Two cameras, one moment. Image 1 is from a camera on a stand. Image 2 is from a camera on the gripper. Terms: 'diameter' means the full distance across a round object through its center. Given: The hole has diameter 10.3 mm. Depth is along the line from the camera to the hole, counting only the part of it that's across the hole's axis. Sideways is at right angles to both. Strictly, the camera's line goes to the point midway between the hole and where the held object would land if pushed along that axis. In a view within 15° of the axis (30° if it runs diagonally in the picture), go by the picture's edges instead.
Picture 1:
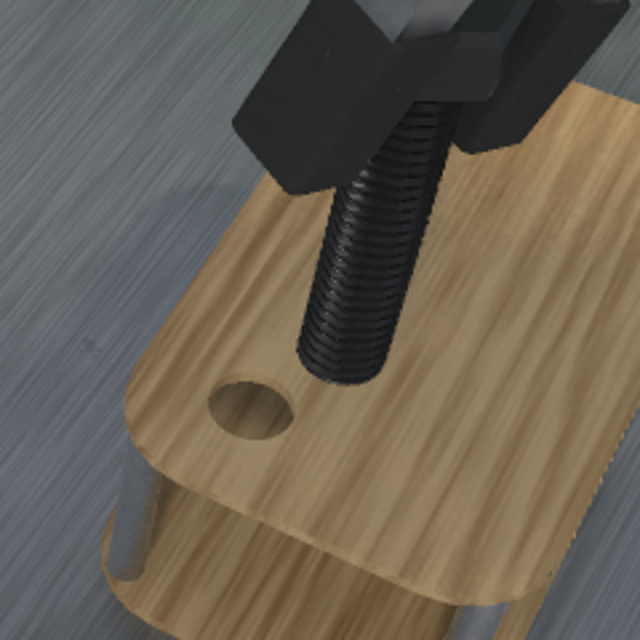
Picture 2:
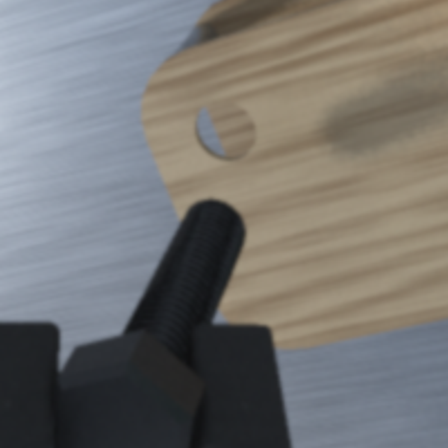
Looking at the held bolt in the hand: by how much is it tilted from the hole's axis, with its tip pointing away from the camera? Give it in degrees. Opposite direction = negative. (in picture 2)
2

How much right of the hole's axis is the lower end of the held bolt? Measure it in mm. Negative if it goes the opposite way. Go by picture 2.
6

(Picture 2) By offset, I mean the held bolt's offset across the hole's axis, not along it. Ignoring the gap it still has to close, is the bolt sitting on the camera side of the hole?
No

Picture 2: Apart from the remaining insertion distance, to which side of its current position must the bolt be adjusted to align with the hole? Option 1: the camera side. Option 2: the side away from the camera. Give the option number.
1
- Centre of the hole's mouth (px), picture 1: (251,405)
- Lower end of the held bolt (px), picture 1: (340,355)
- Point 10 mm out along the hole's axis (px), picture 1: (264,351)
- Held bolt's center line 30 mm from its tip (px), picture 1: (395,154)
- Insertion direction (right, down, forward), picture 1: [0.02, 0.60, 0.80]
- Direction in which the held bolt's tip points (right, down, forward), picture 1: [0.01, 0.63, 0.78]
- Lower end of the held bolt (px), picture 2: (215,228)
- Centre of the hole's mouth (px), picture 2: (225,131)
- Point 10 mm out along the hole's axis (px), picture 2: (210,156)
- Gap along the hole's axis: 16 mm
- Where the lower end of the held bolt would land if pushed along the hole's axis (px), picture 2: (238,181)
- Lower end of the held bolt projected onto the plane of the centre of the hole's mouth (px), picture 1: (315,442)

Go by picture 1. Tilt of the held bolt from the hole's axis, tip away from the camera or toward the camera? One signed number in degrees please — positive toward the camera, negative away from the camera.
2

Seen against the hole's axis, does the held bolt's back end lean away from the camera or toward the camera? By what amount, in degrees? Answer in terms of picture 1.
Away, 2 degrees
